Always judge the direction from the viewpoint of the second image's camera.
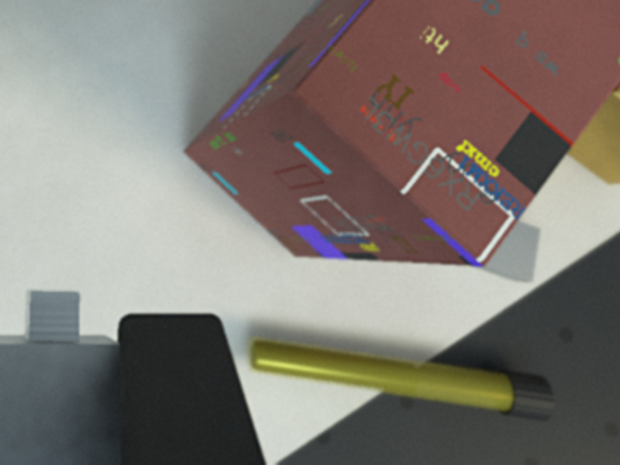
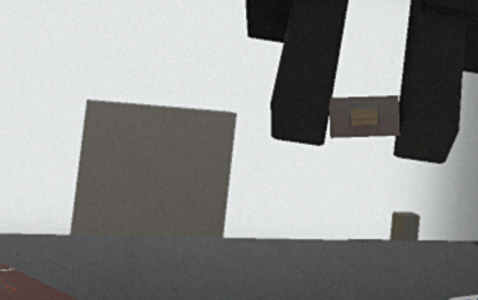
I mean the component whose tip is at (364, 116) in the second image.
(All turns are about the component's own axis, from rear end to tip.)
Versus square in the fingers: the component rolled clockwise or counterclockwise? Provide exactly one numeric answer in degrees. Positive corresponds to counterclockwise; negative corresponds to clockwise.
10
